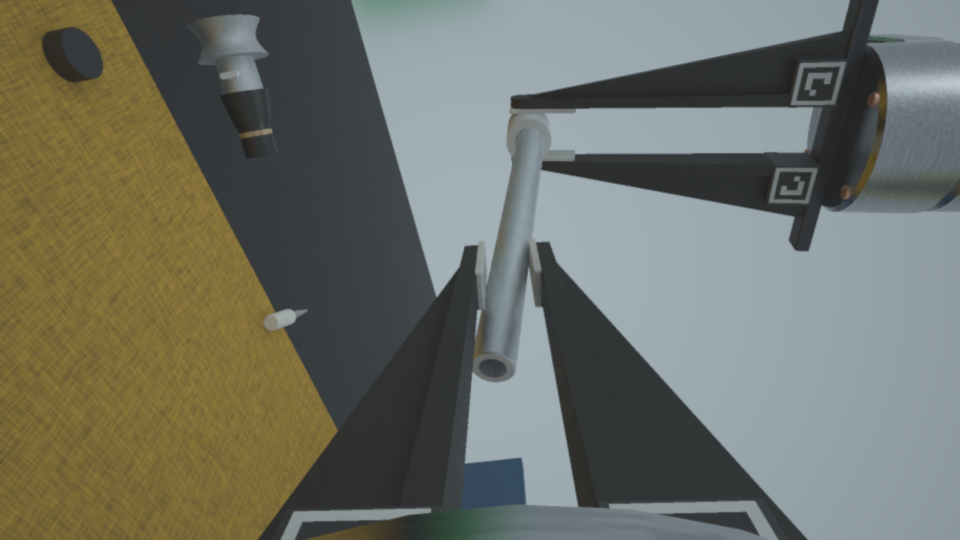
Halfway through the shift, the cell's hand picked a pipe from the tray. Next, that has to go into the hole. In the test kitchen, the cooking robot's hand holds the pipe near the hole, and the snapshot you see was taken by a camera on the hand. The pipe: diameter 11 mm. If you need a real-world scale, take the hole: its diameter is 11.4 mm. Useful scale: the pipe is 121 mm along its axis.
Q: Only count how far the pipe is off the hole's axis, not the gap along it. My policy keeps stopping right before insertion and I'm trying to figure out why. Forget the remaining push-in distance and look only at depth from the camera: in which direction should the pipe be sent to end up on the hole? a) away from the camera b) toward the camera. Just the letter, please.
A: a
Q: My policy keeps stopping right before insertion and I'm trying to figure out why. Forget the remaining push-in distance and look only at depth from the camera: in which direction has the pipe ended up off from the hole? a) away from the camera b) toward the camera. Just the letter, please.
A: b
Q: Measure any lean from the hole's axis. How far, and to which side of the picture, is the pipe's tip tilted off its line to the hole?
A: 5° to the right
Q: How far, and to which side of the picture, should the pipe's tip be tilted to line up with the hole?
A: 5° to the left
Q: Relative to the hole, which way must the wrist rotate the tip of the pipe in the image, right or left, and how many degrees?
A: Left, 5 degrees
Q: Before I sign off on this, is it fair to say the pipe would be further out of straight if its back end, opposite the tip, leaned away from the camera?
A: Yes
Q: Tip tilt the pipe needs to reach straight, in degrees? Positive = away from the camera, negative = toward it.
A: +9°
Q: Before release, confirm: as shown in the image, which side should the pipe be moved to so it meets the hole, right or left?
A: Left
